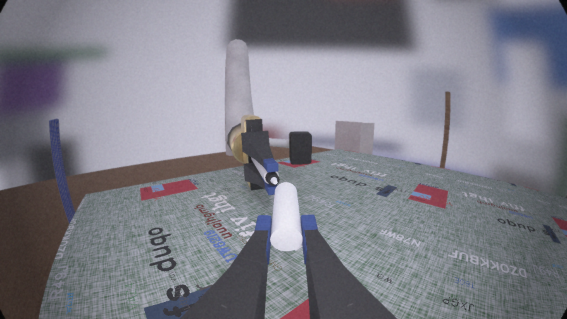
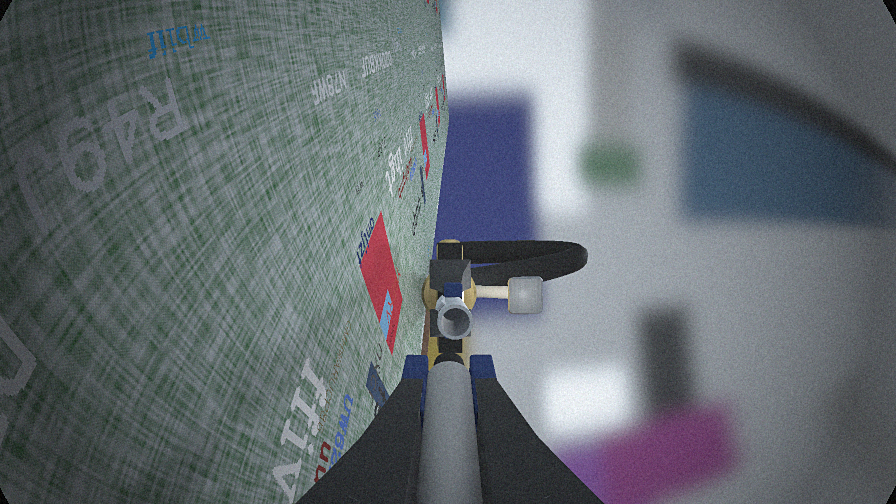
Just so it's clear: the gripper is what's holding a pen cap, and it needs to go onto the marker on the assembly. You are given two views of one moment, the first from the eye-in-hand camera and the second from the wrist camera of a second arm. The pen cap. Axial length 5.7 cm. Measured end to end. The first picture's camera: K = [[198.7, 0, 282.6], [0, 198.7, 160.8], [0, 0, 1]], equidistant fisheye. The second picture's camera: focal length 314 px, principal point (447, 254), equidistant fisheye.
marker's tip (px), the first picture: (275, 182)
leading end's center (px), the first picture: (285, 192)
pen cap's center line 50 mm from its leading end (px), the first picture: (286, 231)
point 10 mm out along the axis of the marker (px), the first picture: (278, 186)
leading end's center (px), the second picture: (455, 322)
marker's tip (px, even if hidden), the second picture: (448, 356)
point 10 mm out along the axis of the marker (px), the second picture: (448, 343)
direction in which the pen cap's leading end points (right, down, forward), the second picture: [0.01, -0.05, -1.00]
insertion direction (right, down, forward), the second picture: [0.00, 0.26, -0.96]
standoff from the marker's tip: 28.7 mm
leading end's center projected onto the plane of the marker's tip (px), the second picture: (456, 355)
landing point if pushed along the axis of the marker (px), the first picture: (275, 179)
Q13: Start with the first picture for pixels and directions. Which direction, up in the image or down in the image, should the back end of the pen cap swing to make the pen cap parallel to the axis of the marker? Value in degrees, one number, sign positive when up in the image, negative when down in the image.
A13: 1
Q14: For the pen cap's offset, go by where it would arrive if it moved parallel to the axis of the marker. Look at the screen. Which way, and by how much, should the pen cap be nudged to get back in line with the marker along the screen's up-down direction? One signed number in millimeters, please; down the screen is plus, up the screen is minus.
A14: +3.2 mm
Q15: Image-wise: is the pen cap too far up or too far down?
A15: Too far up
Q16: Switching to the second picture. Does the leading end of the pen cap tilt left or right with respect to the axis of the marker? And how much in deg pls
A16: right, 1°
